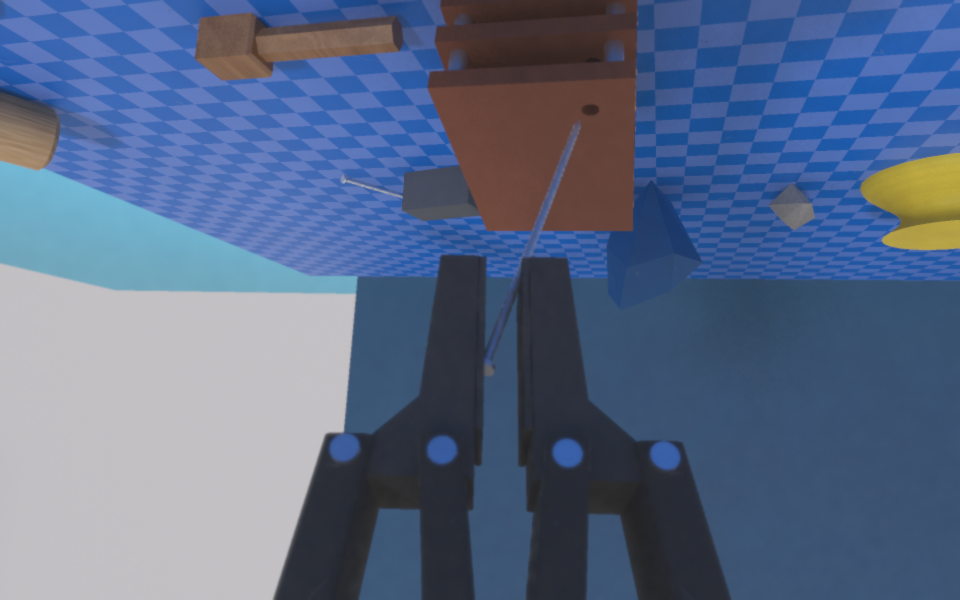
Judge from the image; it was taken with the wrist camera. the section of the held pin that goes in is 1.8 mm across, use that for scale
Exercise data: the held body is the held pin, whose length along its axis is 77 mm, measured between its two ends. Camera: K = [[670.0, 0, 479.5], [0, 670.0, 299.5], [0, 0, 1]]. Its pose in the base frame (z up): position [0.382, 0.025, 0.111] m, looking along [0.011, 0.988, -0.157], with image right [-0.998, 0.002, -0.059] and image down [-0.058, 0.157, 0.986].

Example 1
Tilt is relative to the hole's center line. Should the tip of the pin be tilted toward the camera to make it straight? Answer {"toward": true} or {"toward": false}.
{"toward": true}
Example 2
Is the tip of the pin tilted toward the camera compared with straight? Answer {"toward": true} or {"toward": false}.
{"toward": false}
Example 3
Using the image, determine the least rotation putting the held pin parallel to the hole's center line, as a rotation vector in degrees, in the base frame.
[-18, -13, -2]
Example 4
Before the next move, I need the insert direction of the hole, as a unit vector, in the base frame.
[-0.04, 0.19, -0.98]
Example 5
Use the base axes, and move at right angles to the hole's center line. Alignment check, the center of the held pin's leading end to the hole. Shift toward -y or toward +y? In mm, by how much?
+y, 4.8 mm
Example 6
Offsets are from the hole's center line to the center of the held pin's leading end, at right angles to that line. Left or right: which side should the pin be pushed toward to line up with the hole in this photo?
right
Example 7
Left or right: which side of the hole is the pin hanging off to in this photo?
left
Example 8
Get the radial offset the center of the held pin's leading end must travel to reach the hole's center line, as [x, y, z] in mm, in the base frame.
[-3.3, 4.8, 1.1]
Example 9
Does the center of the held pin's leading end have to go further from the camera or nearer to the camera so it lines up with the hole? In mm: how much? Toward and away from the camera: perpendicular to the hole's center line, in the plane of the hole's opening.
further, 5.3 mm
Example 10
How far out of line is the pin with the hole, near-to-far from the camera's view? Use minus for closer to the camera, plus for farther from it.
-5.3 mm
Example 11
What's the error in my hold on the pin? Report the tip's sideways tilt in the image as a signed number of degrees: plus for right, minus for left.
11°
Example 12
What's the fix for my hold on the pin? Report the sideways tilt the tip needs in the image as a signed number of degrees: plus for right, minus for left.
-11°
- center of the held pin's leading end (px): (579, 120)
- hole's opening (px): (590, 110)
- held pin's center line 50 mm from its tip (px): (524, 262)
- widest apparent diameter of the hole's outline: 19 px
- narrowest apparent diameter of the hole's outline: 11 px
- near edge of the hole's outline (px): (590, 104)
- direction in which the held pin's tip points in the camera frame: [0.31, -0.74, 0.60]
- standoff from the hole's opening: 7.0 mm
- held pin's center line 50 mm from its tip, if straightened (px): (568, 310)
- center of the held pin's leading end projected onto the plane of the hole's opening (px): (580, 96)
